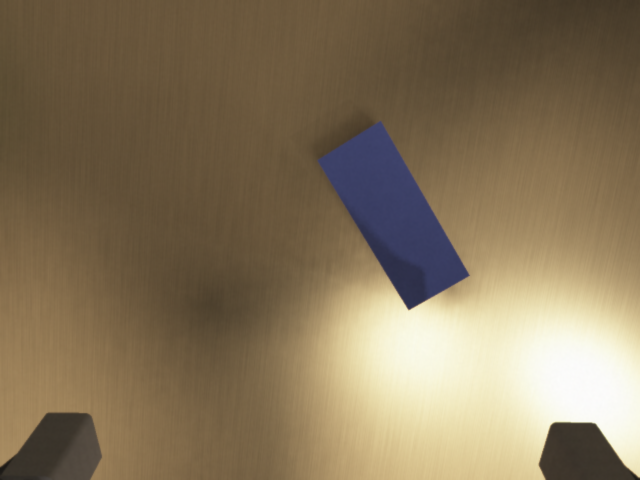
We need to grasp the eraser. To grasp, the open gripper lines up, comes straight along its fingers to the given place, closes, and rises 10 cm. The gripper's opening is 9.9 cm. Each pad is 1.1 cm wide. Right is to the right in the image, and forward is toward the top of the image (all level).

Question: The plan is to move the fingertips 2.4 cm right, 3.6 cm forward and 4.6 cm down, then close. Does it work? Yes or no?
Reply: Yes
